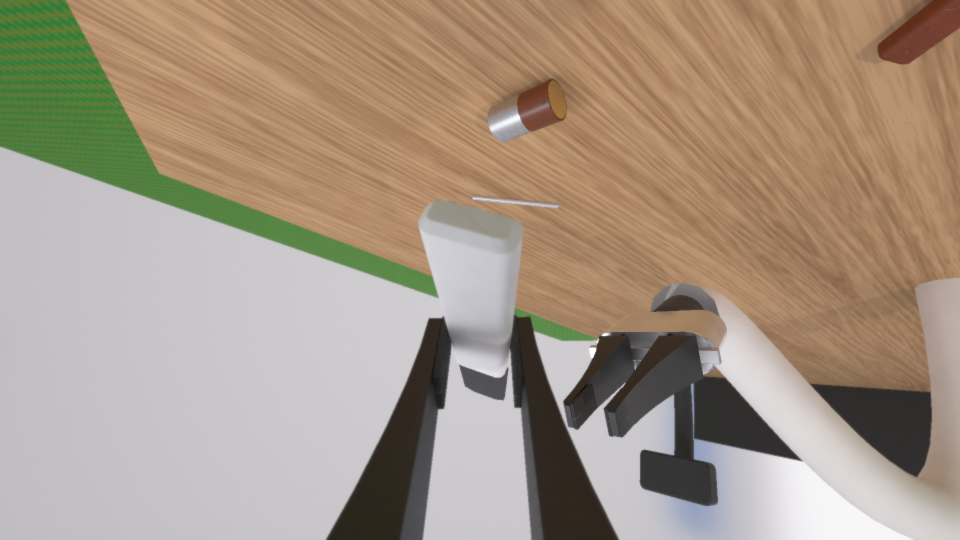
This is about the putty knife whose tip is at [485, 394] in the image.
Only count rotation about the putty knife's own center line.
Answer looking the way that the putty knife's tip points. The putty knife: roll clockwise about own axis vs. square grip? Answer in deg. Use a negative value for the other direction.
20
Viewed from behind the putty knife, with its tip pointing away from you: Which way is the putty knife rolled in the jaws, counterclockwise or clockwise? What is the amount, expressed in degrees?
20 deg clockwise
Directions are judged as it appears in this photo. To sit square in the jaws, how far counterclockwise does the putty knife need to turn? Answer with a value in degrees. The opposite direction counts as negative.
20
